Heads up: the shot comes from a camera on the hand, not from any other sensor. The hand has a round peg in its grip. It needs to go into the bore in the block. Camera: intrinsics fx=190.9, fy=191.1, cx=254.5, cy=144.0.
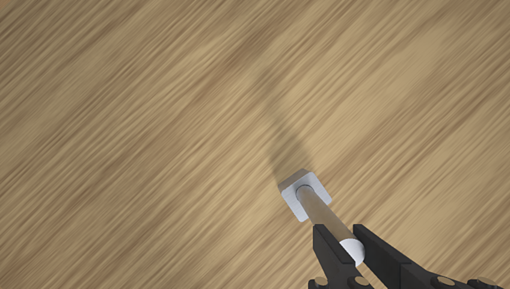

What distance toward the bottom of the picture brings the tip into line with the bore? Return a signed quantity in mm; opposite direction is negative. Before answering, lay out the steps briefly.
Tip at [304, 194], bore at [305, 194]
Gap along the axis ≈ 3.4 mm
Pushed straight in, it lands at [304, 193]
Its miss has a component of 0.7 px toward the top of the picture
Scale that way ≈ 0.93 px/mm
Offset = 0.7 / 0.93 = 0.8 mm
So: 0.8
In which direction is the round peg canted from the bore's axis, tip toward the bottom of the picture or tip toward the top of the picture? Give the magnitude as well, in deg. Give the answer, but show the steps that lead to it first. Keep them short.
Tip at [304, 194]
50 mm back along its center line: [321, 217]
If it were straight, that would be at [319, 208]
The difference has a component of 9.2 px toward the bottom of the picture
At about 1.25 px/mm, that's 9.2 / 1.25 = 7.4 mm
Its rear end leans asin(7.4 / 50) = 9° that way, so its tip points toward the top of the picture
So: up, 9 deg
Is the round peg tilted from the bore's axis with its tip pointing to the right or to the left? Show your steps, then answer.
Tip at [304, 194]
50 mm back along its center line: [321, 217]
If it were straight, that would be at [319, 208]
The difference has a component of 2.5 px to the right
At about 1.25 px/mm, that's 2.5 / 1.25 = 2.0 mm
Its rear end leans asin(2.0 / 50) = 2° that way, so its tip points to the left
So: left
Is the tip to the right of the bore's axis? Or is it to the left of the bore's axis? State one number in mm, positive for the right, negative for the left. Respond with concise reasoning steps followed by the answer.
Tip at [304, 194], bore at [305, 194]
Gap along the axis ≈ 3.4 mm
Pushed straight in, it lands at [304, 193]
Its miss has a component of 1.1 px to the left
Scale that way ≈ 0.93 px/mm
Offset = 1.1 / 0.93 = 1.2 mm
So: -1.2
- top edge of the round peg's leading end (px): [305, 185]
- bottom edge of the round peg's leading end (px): [304, 202]
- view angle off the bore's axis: 18 deg
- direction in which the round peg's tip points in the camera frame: [-0.02, -0.11, 0.99]
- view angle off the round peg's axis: 26 deg
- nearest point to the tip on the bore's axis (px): [306, 194]
